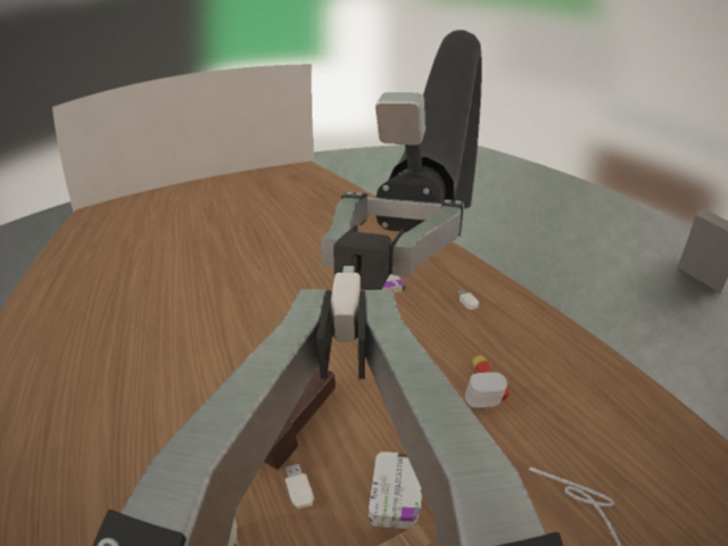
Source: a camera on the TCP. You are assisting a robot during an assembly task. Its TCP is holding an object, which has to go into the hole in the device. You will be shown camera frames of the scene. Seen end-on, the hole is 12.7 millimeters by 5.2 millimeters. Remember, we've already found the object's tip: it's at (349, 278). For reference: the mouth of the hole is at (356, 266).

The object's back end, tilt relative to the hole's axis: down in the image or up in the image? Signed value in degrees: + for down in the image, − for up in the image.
1

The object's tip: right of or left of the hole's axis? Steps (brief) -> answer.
Tip at (349, 278), hole at (356, 266)
Gap along the axis ≈ 24.0 mm
Pushed straight in, it lands at (365, 258)
Its miss has a component of 8.9 px right
Scale that way ≈ 1.9 px/mm
Offset = 8.9 / 1.9 = 4.7 mm
Answer: Right

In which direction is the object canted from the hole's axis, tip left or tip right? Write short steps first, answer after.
Tip at (349, 278)
30 mm back along its center line: (345, 315)
If it were straight, that would be at (321, 312)
The difference has a component of 22.8 px right
At about 2.58 px/mm, that's 22.8 / 2.58 = 8.8 mm
Its back end leans asin(8.8 / 30) = 17° that way, so its tip points left
Answer: Left

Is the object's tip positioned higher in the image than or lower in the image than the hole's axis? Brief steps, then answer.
Tip at (349, 278), hole at (356, 266)
Gap along the axis ≈ 24.0 mm
Pushed straight in, it lands at (365, 258)
Its miss has a component of 8.9 px up in the image
Scale that way ≈ 1.83 px/mm
Offset = 8.9 / 1.83 = 4.9 mm
Answer: Higher

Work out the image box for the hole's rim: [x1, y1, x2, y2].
[351, 253, 361, 278]

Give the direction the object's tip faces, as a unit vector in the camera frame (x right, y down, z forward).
[0.01, -0.44, 0.90]
